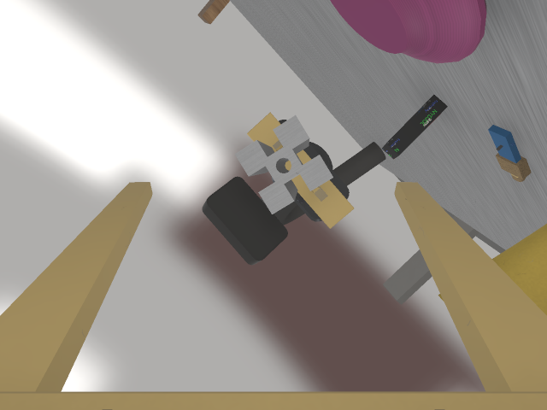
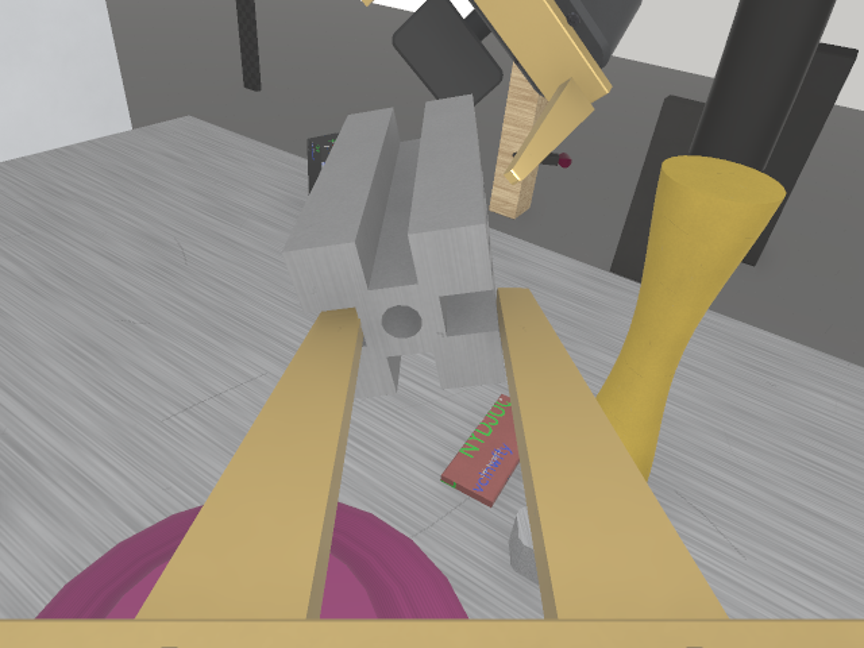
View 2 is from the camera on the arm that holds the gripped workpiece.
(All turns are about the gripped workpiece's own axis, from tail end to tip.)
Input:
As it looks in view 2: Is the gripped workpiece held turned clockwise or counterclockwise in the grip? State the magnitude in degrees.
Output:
9.7° counterclockwise

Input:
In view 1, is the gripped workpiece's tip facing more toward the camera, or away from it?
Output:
Toward
